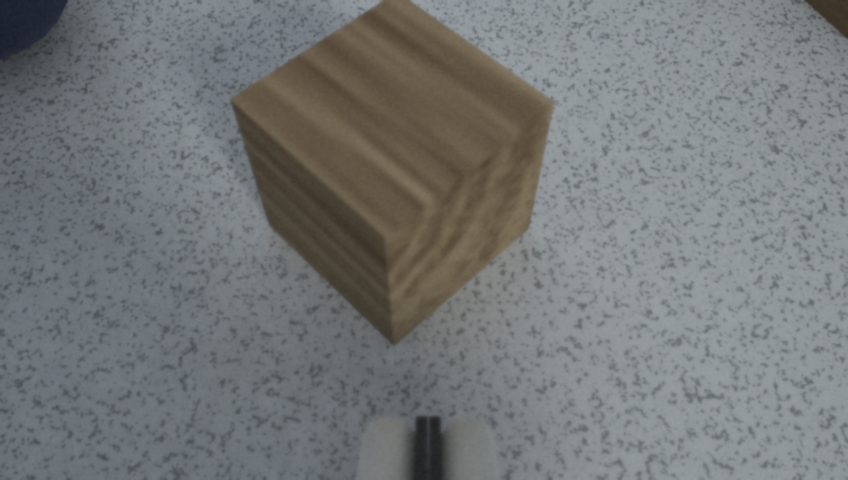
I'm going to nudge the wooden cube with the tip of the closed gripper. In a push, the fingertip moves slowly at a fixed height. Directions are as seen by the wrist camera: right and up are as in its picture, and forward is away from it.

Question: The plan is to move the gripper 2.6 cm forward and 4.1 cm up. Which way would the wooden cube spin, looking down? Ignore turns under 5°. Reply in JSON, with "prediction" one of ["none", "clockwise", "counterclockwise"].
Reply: {"prediction": "none"}

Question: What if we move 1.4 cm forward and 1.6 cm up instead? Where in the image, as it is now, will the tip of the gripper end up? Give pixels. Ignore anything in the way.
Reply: (427, 353)

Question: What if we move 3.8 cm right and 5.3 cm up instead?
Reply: (660, 141)
